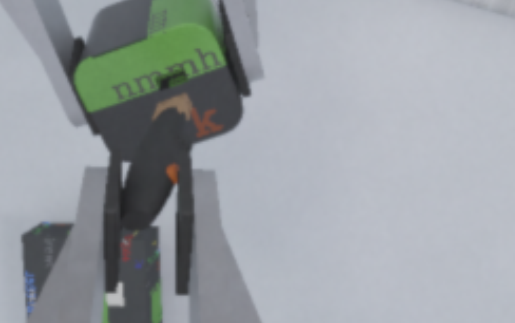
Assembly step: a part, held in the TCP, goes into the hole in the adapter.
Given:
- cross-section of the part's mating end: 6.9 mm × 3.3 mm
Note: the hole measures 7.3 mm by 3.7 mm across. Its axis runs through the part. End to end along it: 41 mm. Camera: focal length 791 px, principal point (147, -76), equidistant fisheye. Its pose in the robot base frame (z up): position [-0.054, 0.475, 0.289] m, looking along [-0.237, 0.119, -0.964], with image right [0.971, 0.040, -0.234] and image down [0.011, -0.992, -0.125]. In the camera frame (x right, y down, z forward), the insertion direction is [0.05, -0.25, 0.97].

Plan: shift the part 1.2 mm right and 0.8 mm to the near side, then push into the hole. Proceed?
No. That move goes the wrong way. Swing the part's back end 8° right and 4° to the near side, pivoting on its tip. Turn it 5° clockwise, as seen from its back end. Shift the part 1.2 mm left and 0.8 mm to the near side. Then push it straight in.
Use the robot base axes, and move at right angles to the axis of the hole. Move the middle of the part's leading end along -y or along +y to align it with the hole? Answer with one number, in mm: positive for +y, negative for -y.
+0.7
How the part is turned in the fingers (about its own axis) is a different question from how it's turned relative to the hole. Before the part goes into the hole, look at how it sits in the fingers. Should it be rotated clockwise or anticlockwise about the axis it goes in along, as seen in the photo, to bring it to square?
It should be rotated clockwise.
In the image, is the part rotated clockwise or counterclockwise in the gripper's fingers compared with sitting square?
counterclockwise
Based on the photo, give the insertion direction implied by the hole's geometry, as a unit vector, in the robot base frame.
[-0.18, 0.36, -0.91]
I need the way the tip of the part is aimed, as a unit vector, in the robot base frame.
[-0.04, 0.42, -0.91]
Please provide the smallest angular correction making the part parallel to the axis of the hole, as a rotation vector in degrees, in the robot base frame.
[-3, 7, 4]
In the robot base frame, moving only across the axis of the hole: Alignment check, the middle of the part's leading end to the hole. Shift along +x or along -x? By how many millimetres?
-x, 1.1 mm
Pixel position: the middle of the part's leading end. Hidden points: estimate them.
(175, 103)
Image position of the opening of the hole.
(171, 79)
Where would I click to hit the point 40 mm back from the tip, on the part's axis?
(138, 216)
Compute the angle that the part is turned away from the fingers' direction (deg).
10°
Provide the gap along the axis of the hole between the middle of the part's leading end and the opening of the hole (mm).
10.7 mm
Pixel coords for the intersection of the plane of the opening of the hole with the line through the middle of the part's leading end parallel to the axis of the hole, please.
(176, 82)
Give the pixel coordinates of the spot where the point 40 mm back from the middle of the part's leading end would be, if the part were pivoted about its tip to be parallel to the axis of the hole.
(170, 206)
